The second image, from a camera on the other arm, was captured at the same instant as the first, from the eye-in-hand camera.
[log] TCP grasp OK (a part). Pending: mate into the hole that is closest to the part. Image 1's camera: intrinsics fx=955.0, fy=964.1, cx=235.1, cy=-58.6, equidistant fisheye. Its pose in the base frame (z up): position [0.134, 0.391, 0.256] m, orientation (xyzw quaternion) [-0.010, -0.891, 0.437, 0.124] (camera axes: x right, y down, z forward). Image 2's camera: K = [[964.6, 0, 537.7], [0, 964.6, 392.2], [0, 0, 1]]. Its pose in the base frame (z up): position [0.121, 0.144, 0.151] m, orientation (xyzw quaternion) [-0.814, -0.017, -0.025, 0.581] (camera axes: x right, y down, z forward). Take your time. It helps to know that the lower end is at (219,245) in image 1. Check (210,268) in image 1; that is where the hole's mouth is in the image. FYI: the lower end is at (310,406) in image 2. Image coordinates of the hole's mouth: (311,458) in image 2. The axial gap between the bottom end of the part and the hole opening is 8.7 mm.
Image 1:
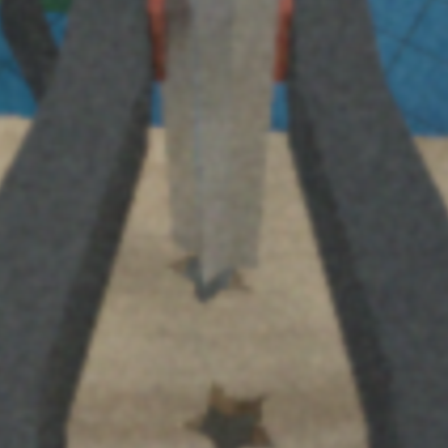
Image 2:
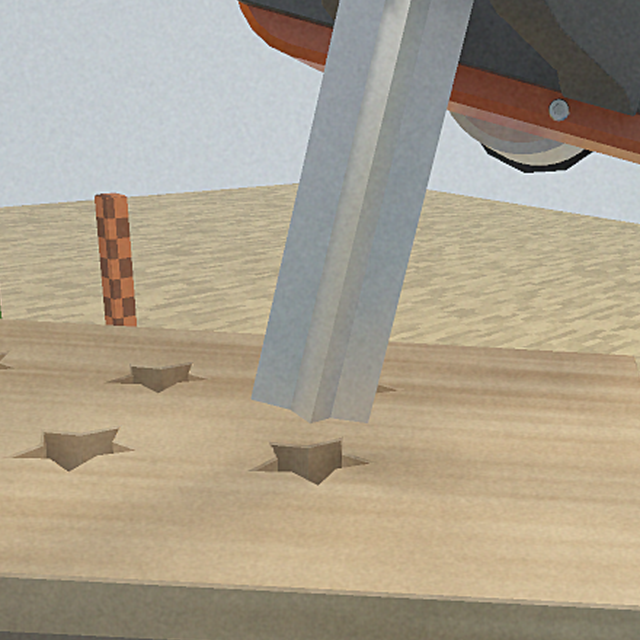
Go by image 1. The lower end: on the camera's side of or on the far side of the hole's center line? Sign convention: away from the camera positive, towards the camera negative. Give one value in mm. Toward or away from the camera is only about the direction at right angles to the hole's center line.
0.0
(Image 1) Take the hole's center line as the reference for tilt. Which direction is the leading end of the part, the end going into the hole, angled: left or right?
right
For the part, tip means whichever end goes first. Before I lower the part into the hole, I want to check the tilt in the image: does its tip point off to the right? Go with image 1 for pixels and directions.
Yes
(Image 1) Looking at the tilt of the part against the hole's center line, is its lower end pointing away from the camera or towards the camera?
Away
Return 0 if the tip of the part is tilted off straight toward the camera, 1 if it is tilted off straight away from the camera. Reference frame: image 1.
1
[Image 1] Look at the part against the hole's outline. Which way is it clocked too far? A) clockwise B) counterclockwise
A
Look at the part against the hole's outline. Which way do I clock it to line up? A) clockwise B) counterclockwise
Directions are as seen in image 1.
B
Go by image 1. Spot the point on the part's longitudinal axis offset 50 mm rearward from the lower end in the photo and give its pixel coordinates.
(220,104)
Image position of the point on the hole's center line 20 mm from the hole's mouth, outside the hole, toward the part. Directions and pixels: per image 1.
(230,212)
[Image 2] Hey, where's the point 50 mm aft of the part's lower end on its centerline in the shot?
(387,78)
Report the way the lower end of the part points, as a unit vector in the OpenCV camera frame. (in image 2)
[-0.27, 0.94, 0.19]
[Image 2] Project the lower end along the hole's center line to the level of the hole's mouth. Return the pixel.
(311,458)
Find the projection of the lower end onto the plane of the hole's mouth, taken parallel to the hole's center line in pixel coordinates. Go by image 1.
(210,268)
